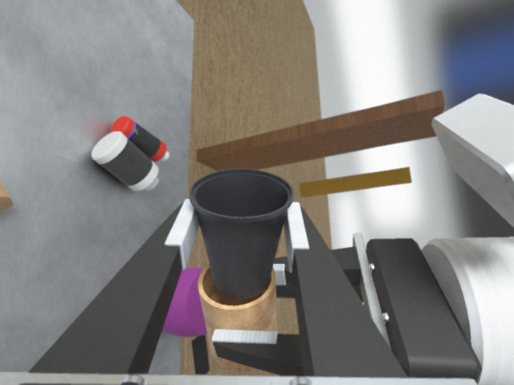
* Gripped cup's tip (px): (241, 276)
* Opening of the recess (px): (237, 277)
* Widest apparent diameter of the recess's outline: 69 px
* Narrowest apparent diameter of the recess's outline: 50 px
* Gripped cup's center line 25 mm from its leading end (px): (242, 240)
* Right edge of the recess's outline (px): (270, 273)
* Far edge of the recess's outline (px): (235, 255)
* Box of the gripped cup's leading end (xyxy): [213, 258, 269, 299]
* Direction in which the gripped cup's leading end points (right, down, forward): [-0.04, 0.87, 0.49]
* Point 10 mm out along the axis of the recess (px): (235, 264)
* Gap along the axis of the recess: 3.1 mm
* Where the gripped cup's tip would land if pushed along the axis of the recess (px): (242, 281)
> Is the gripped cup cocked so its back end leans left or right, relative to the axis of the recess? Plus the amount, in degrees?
4° right
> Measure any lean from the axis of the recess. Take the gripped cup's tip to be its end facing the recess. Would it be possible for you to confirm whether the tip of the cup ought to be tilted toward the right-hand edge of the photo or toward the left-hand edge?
It ought to be tilted toward the right-hand edge.
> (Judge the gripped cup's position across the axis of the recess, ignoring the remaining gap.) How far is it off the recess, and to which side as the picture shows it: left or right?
2.6 mm to the right
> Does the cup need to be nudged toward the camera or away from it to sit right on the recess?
Away from it
